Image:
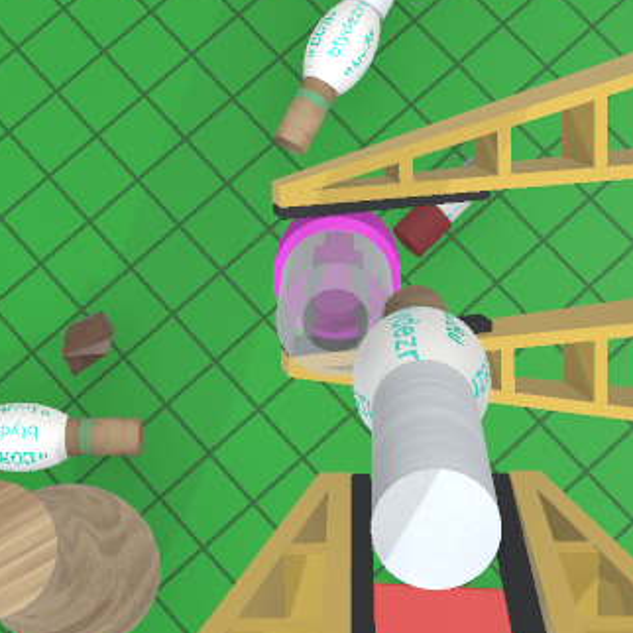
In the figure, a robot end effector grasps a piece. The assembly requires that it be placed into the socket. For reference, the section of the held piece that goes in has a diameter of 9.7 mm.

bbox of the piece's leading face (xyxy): [384, 285, 446, 345]
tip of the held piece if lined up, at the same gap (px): (335,325)
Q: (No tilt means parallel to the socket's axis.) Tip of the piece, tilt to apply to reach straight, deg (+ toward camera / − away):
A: 3°
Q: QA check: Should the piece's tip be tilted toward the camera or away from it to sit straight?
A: The tip should be tilted 3° toward the camera.
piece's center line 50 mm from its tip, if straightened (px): (431,449)
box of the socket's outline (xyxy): [302, 289, 368, 351]
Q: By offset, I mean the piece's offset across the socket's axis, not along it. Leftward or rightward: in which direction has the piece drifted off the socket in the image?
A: Rightward
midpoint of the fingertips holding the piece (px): (429,493)
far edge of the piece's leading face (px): (416,345)
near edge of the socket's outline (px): (333,288)
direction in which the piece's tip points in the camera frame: [0.04, -0.25, 0.97]
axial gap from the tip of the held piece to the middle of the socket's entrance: 2.3 mm
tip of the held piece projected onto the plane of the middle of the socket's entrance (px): (414,311)
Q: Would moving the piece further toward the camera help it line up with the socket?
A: No
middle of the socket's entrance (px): (335,320)
